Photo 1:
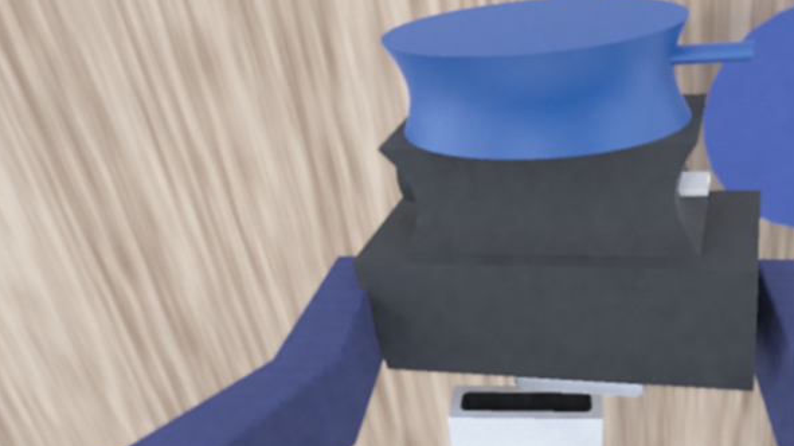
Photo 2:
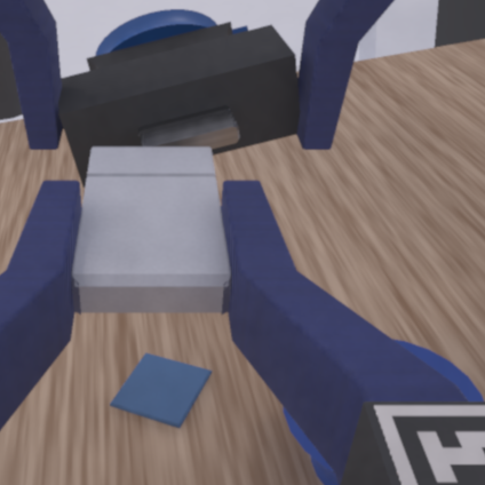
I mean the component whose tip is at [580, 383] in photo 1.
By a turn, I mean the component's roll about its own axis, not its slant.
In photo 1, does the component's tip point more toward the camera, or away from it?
Away

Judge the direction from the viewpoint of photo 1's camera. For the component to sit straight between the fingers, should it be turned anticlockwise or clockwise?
Anticlockwise
